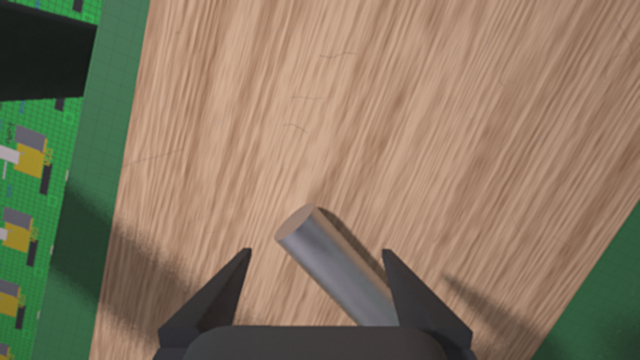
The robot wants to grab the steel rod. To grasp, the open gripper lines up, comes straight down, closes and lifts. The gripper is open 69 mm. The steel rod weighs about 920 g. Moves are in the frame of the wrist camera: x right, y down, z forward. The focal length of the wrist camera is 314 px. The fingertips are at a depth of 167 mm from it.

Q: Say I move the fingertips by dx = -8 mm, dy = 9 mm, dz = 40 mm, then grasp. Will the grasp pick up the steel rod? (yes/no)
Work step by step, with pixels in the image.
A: Open fingertips: [252, 251] and [357, 252]
Their height above the table: 21 mm
Way in: clear.
The fingers overlap it by 14 mm from their tips.
They meet a corner or a slope.
That's too steep for friction to hold.
Answer: no
